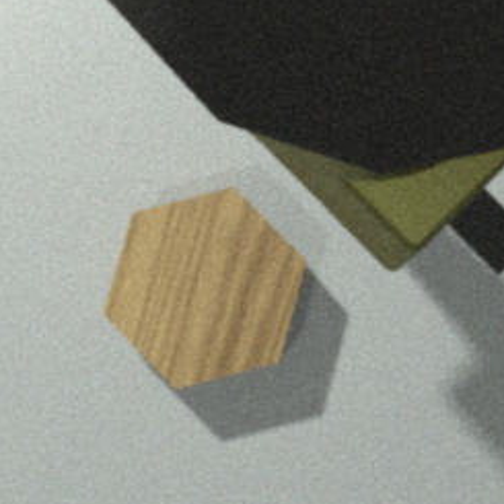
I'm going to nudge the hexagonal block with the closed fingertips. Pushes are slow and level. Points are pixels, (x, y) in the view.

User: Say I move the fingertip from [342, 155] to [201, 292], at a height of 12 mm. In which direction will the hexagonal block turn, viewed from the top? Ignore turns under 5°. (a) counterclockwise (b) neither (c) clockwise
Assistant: b
